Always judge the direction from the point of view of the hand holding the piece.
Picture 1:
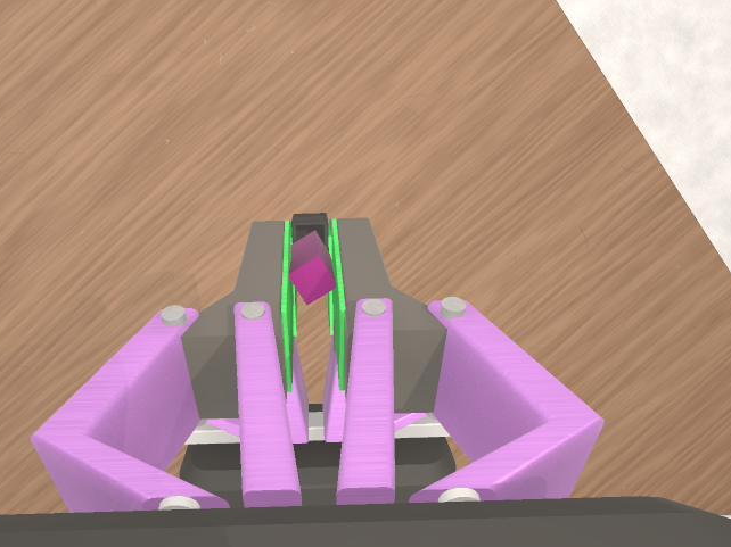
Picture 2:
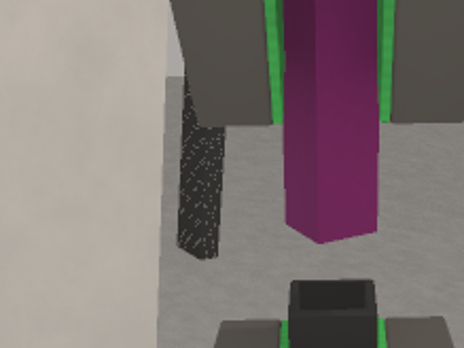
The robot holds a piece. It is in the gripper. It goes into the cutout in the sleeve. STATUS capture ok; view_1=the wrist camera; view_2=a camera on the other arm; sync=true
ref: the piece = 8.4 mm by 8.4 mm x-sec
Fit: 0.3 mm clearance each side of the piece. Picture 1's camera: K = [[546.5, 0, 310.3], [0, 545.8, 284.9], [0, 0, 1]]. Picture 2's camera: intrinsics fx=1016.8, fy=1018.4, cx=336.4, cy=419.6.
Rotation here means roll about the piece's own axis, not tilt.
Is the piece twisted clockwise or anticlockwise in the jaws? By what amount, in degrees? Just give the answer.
30.1 degrees anticlockwise

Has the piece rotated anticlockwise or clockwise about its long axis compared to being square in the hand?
anticlockwise
